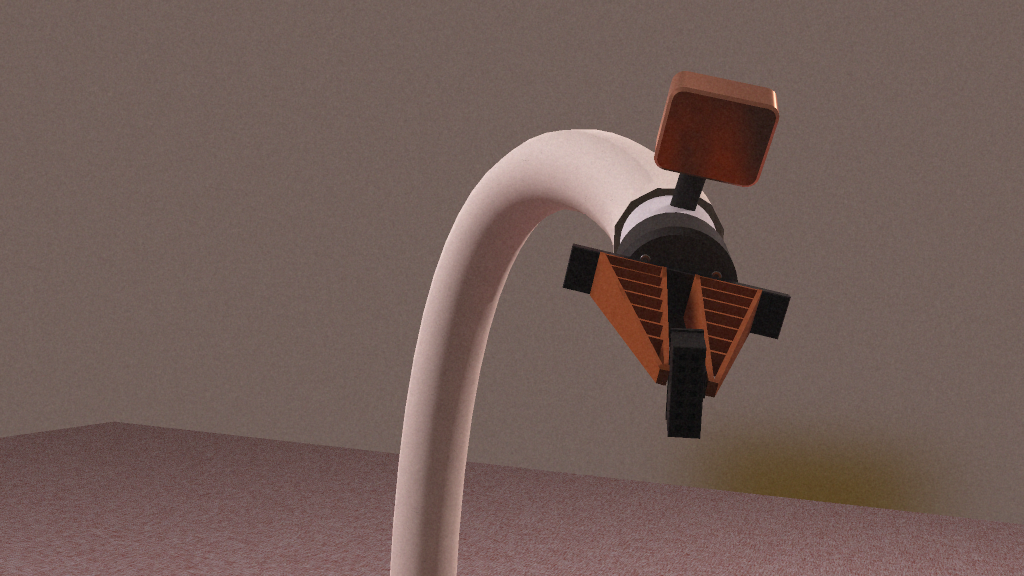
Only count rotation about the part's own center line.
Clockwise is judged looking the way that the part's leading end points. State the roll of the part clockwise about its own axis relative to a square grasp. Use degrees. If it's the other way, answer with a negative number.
11

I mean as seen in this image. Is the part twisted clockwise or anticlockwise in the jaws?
Anticlockwise

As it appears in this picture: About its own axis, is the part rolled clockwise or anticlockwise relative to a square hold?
Anticlockwise

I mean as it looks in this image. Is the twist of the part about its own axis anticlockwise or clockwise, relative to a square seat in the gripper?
Anticlockwise
